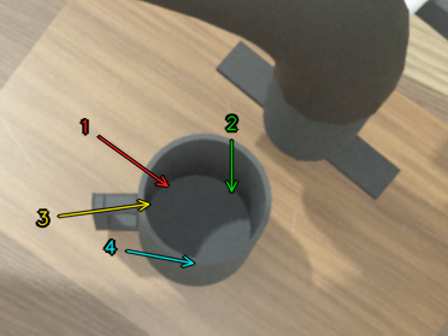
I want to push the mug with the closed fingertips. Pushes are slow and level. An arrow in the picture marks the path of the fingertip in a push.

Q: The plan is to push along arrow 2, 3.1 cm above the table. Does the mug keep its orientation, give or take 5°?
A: No.
